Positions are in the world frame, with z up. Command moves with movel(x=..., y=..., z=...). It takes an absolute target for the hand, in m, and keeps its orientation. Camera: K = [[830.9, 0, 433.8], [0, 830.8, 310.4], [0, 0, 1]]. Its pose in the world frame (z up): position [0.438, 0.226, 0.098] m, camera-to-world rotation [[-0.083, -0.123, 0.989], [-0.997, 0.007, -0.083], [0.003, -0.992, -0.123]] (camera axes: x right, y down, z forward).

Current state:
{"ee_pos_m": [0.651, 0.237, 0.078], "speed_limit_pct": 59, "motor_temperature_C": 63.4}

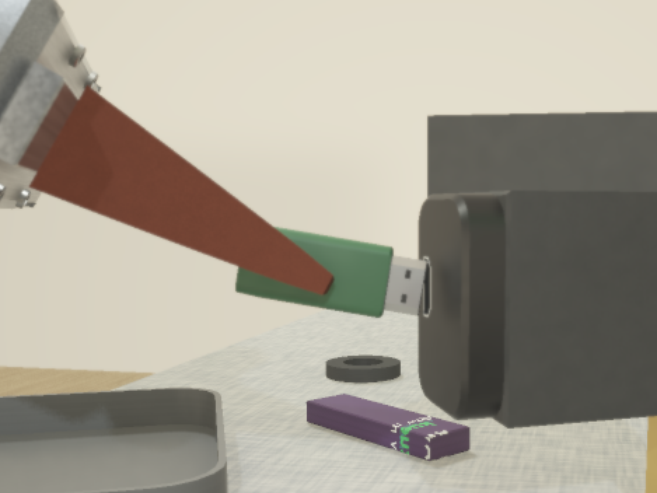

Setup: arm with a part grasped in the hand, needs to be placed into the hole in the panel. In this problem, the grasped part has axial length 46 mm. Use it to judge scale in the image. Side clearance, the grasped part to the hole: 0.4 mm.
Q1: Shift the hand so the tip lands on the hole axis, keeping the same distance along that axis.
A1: movel(x=0.658, y=0.239, z=0.078)

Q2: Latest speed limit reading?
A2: 59%
